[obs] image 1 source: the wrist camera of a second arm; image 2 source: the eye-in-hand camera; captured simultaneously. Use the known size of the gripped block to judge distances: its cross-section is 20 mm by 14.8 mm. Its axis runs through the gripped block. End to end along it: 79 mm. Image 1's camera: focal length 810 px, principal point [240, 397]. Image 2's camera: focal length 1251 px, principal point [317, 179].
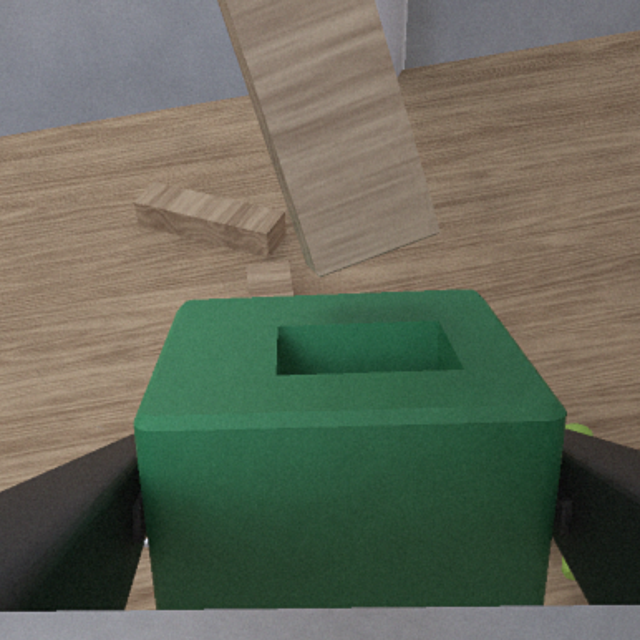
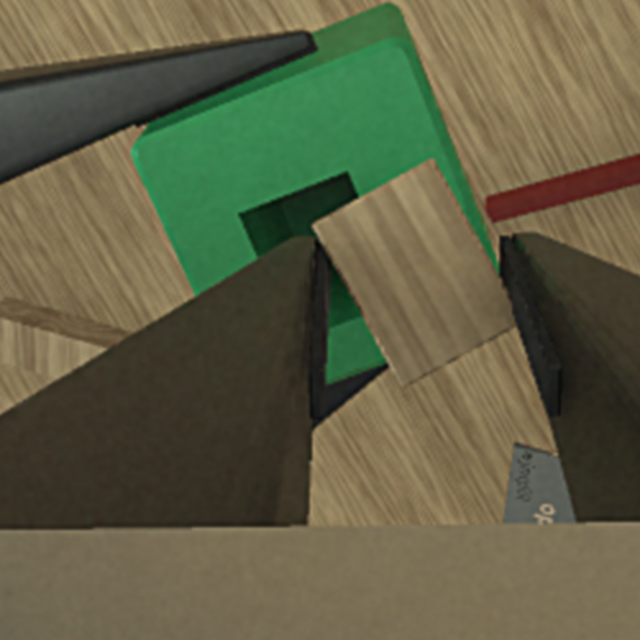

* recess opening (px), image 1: [363, 346]
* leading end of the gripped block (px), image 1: [370, 250]
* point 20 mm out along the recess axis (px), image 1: [363, 214]
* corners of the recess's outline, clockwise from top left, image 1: [277, 326], [438, 320], [464, 369], [276, 375]
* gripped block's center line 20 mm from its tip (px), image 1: [332, 129]
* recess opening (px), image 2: [320, 257]
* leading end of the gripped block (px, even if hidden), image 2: [405, 259]
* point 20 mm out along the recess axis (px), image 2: [317, 297]
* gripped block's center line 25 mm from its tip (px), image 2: [408, 262]
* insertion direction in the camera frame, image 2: [0.03, -0.26, 0.96]
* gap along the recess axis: 11 mm
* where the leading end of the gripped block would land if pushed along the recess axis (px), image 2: [402, 239]
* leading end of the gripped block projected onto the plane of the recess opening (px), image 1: [369, 314]
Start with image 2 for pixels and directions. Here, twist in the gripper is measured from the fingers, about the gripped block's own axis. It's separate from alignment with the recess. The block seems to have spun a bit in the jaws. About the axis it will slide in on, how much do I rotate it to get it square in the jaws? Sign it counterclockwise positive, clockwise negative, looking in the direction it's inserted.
-28°
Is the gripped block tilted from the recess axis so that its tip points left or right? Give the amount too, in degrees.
1° right
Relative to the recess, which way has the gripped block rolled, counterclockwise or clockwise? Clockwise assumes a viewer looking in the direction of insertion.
counterclockwise
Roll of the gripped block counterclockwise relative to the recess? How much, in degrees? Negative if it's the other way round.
+7
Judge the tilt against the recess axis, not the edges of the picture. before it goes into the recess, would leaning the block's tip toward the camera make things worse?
no
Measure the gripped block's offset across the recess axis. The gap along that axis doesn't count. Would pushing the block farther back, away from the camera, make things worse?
No
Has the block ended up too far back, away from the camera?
No
